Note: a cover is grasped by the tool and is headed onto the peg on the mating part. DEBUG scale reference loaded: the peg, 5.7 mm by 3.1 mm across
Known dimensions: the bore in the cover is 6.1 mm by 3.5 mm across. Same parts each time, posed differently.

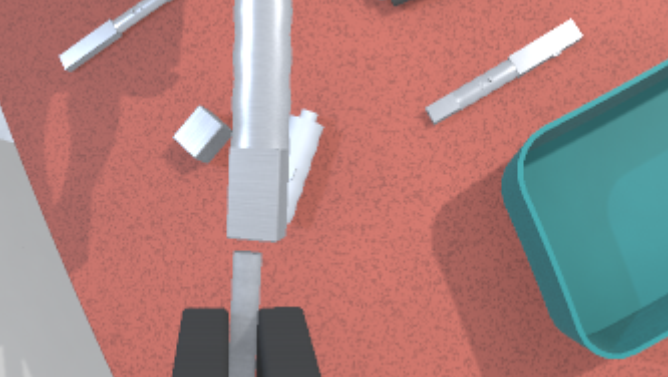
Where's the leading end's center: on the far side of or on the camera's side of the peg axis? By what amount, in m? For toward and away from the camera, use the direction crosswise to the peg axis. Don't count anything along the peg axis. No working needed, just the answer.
0.0025 m to the camera's side

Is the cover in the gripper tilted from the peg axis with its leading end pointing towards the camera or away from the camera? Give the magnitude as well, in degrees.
0°
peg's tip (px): [247, 252]
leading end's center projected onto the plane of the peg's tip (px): [255, 255]

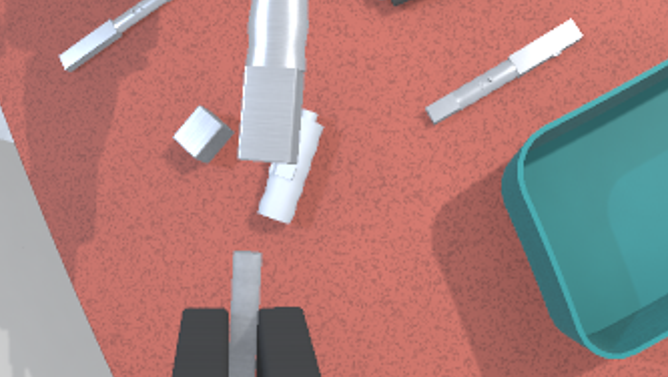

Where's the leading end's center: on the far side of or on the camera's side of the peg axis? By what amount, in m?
0.0052 m to the camera's side

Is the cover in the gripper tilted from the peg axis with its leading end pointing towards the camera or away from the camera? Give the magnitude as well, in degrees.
2° towards
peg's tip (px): [247, 252]
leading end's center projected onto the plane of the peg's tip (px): [263, 258]

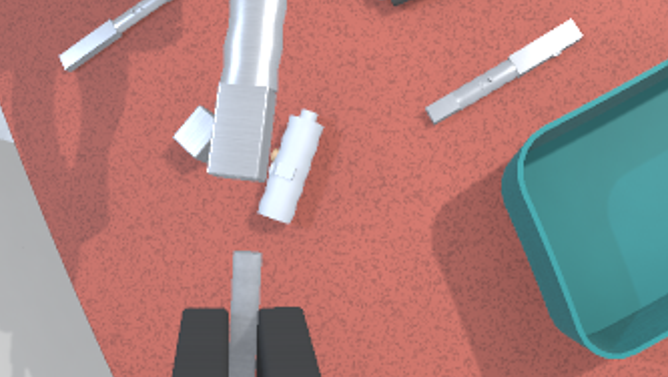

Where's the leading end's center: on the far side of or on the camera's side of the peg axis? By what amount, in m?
0.0033 m to the camera's side

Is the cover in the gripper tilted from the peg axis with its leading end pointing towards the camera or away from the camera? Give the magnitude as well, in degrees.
8° towards
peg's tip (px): [247, 252]
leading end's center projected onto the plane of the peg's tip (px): [233, 255]
